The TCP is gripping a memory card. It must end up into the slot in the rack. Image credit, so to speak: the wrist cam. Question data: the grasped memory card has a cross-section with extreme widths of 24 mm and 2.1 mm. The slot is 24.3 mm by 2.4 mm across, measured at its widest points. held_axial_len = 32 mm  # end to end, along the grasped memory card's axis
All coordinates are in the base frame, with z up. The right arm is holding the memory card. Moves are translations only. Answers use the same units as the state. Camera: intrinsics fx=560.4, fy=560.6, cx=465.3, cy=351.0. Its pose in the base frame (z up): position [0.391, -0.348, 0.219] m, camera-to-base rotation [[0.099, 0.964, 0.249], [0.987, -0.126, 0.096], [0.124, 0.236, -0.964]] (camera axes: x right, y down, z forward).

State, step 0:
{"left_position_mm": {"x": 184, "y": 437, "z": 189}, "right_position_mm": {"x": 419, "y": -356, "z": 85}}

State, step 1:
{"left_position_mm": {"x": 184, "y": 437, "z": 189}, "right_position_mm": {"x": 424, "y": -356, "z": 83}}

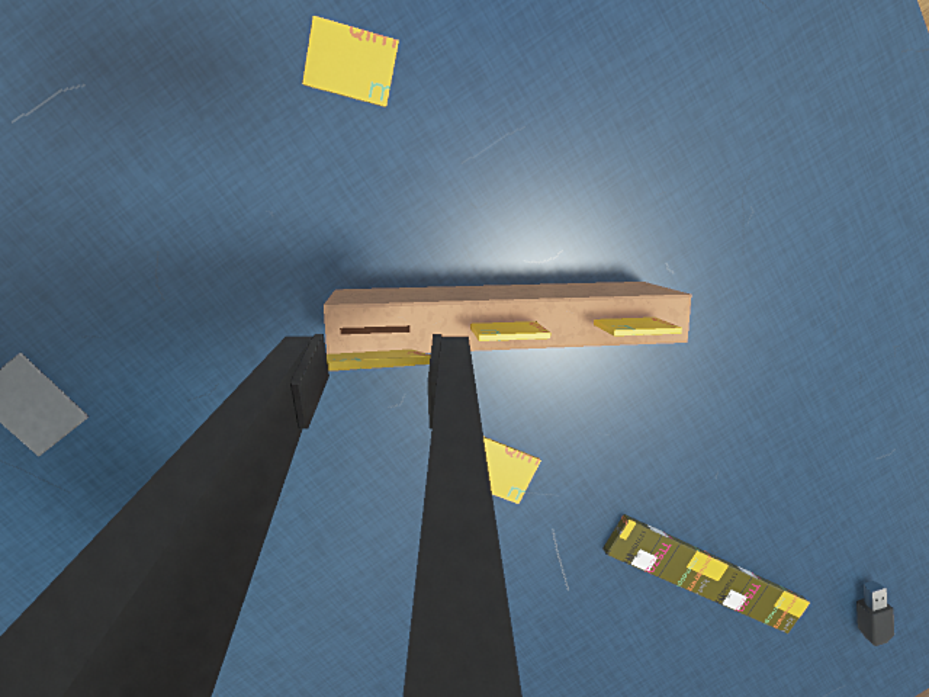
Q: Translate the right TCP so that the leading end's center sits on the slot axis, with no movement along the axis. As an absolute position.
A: {"x": 425, "y": -356, "z": 83}
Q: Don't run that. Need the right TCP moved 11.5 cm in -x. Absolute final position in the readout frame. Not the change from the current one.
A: {"x": 309, "y": -356, "z": 83}
